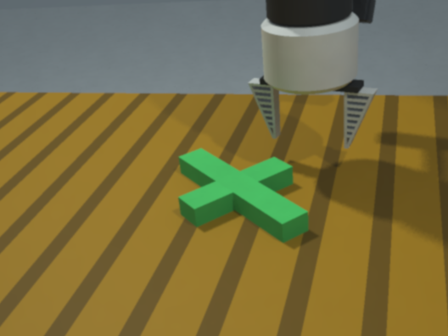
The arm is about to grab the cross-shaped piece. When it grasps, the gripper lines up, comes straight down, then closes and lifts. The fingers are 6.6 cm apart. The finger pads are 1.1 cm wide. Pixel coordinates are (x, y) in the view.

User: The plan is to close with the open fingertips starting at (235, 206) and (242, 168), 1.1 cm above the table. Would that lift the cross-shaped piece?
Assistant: Yes.
